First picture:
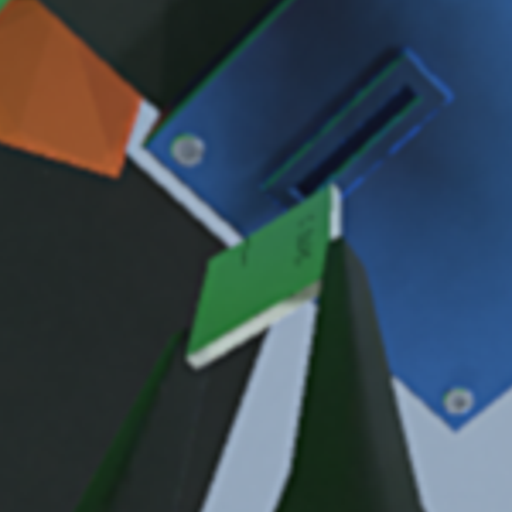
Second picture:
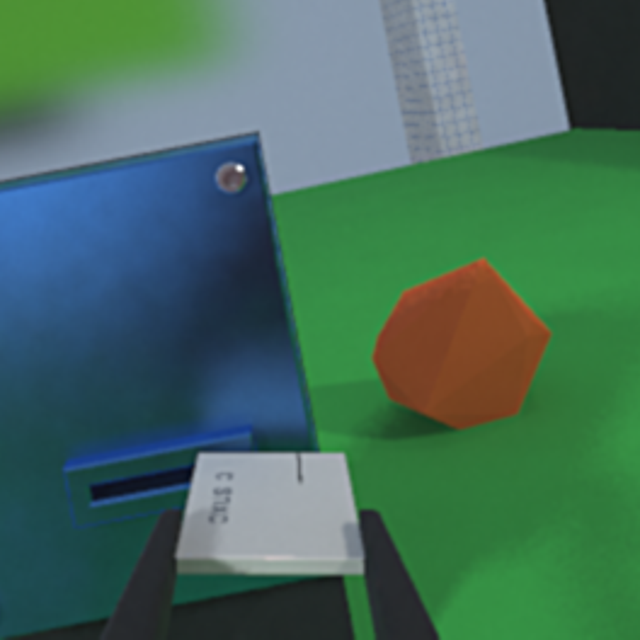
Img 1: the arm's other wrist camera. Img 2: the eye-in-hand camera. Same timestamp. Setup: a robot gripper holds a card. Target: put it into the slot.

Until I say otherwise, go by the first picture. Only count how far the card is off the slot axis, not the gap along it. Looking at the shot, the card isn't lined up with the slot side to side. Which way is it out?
Left
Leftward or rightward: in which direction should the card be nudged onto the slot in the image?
Rightward
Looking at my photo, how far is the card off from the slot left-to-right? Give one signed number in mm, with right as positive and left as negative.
-10.8 mm
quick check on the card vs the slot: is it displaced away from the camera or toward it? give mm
away from the camera, 15.2 mm
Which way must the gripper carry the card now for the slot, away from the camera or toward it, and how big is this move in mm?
Toward the camera, 15.2 mm.
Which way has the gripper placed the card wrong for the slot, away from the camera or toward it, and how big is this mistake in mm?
Away from the camera, 15.2 mm.
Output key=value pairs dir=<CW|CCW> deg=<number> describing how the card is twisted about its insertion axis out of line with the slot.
dir=CW deg=11
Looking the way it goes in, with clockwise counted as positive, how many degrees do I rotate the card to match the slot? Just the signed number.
-11
